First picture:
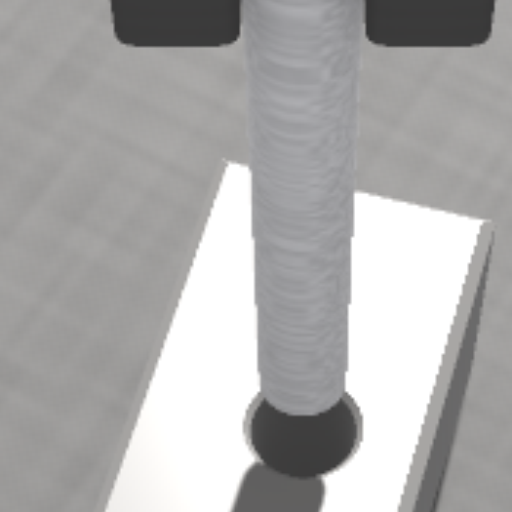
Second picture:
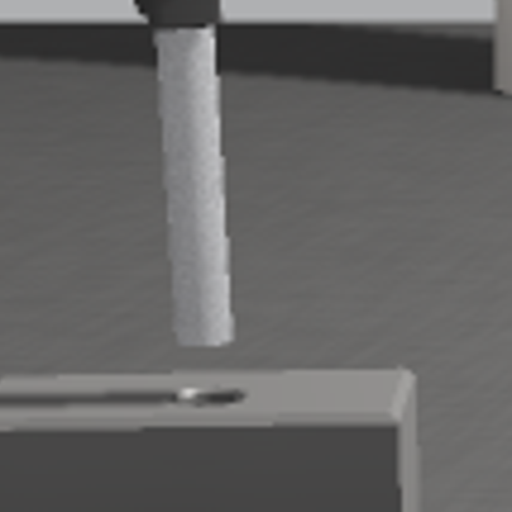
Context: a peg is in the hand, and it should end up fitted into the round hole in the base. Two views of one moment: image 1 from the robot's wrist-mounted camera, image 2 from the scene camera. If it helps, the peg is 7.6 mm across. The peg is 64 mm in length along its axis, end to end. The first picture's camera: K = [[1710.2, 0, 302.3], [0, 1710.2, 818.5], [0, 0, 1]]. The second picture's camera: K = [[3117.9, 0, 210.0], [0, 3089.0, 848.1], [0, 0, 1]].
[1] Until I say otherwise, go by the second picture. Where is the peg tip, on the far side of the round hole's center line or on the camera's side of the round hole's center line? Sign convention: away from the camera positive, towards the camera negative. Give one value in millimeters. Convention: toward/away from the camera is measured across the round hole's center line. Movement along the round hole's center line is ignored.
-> 0.1
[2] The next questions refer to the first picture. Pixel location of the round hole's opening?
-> (303, 427)
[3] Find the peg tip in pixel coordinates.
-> (302, 377)
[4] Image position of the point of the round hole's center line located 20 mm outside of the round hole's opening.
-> (304, 290)
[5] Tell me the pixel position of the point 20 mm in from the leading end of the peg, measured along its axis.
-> (302, 227)
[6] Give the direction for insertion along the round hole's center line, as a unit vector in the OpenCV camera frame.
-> [0.00, 0.33, 0.95]
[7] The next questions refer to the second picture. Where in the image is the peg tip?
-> (204, 340)
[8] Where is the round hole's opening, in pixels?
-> (207, 396)
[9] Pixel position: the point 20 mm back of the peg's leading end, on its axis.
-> (195, 195)
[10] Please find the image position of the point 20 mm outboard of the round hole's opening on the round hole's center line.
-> (199, 253)
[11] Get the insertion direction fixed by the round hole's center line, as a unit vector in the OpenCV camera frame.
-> [0.05, 0.93, 0.37]
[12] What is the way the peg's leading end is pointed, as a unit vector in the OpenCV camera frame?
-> [0.06, 0.93, 0.37]
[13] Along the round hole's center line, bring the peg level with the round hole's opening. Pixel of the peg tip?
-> (207, 396)
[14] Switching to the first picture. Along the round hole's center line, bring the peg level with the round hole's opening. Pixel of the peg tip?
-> (302, 427)
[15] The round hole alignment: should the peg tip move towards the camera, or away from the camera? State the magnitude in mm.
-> 0.0 mm
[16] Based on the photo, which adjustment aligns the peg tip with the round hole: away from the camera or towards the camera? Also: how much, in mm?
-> 0.0 mm
